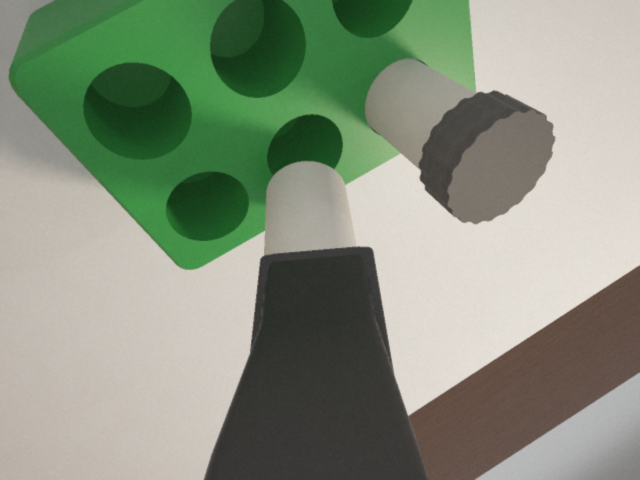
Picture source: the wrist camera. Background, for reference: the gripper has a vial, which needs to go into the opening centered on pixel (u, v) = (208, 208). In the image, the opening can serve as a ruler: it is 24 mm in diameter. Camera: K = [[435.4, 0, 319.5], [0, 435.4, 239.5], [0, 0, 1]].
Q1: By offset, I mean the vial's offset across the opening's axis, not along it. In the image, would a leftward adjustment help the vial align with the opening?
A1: Yes

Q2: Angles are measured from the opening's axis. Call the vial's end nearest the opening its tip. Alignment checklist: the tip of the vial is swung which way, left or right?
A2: right

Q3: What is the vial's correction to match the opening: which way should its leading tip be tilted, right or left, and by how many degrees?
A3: Left, 18.5 degrees
